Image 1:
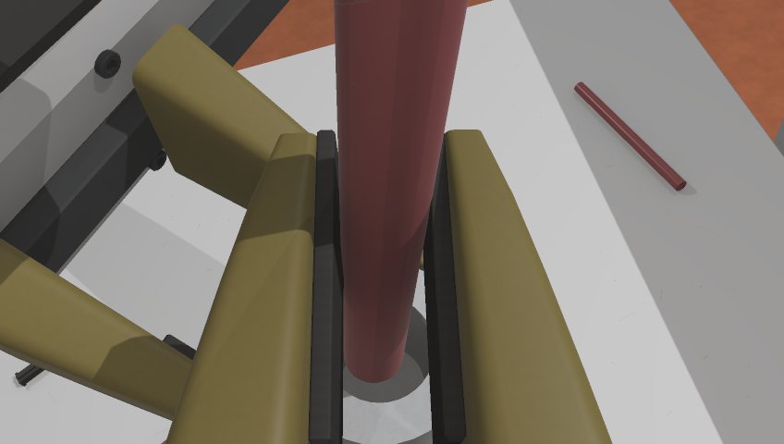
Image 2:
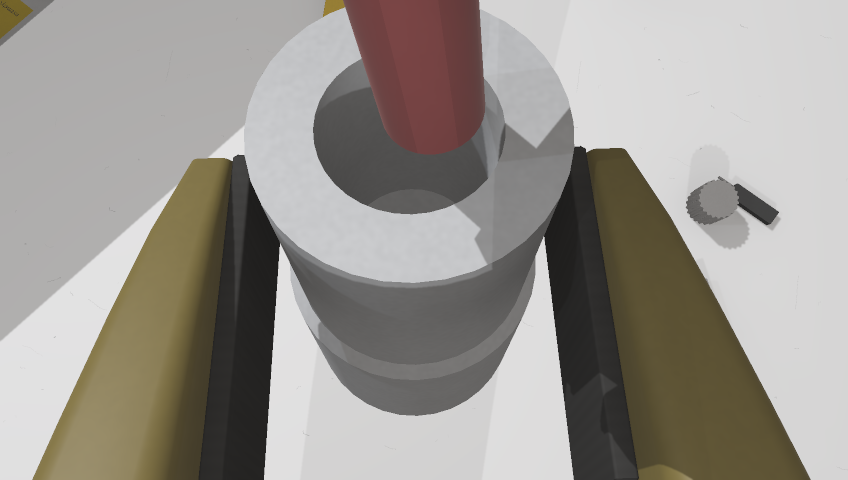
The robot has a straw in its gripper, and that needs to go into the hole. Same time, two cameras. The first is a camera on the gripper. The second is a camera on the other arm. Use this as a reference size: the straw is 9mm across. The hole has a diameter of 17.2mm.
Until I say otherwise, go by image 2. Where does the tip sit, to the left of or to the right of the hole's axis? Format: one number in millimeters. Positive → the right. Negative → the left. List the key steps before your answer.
Tip at (432, 107), hole at (409, 126)
Gap along the axis ≈ 2.8 mm
Pushed straight in, it lands at (432, 124)
Its miss has a component of 22.8 px to the right
Scale that way ≈ 11.17 px/mm
Offset = 22.8 / 11.17 = 2.0 mm
Answer: 2.0

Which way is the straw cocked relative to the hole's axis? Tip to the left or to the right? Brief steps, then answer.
Tip at (432, 107)
10 mm back along its center line: (418, 34)
If it were straight, that would be at (434, 32)
The difference has a component of 16.0 px to the left
At about 13.71 px/mm, that's 16.0 / 13.71 = 1.2 mm
Its back end leans asin(1.2 / 10) = 7° that way, so its tip points to the right
Answer: Right
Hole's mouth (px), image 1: (379, 347)
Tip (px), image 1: (373, 354)
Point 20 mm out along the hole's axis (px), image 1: (377, 305)
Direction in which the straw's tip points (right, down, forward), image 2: [0.11, 0.36, 0.93]
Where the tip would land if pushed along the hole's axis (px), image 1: (373, 358)
